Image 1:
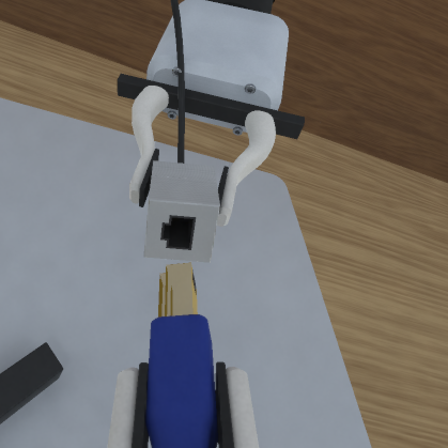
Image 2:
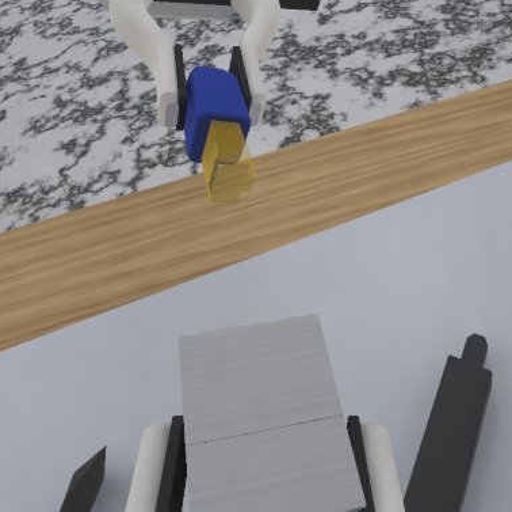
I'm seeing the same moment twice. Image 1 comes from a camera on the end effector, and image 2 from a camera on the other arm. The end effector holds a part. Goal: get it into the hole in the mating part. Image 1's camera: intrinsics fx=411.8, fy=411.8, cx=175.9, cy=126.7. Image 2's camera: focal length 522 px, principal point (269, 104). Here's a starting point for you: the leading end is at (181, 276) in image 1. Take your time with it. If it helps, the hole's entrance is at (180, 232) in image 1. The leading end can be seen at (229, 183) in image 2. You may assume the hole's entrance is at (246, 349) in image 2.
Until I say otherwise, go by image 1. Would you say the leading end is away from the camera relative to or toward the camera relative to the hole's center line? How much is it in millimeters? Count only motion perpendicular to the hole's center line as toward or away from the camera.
Toward, 9.9 mm
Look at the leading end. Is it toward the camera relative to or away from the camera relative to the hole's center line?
Toward
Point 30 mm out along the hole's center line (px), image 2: (225, 213)
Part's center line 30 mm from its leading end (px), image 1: (182, 402)
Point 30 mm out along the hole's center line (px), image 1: (181, 301)
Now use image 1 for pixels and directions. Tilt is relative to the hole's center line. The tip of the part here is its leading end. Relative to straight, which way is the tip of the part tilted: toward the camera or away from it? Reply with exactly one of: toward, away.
toward
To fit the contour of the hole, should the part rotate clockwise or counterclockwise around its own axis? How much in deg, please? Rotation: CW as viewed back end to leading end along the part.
Clockwise, 14°
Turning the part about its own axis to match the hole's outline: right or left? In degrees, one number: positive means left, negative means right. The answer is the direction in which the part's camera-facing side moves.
-14
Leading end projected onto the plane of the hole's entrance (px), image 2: (253, 327)
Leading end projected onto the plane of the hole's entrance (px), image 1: (181, 208)
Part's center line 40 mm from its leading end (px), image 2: (206, 85)
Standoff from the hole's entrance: 30.9 mm
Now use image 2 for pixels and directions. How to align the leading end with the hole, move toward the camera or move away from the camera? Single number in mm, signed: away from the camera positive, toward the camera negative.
9.7
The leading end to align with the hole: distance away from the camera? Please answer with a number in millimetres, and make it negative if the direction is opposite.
9.7
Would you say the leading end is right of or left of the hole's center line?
Right
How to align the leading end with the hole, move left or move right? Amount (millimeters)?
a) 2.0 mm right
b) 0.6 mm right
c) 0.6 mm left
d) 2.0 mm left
d
